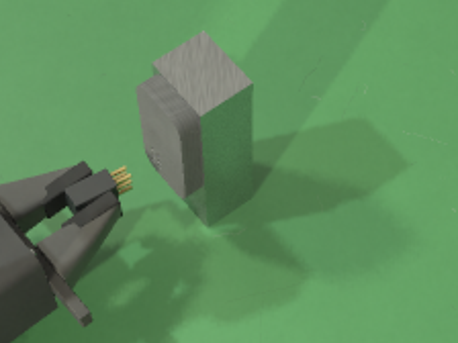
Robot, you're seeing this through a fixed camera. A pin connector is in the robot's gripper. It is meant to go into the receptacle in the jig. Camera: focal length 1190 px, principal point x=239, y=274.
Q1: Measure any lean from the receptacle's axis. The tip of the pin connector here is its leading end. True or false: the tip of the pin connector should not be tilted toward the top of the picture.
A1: False
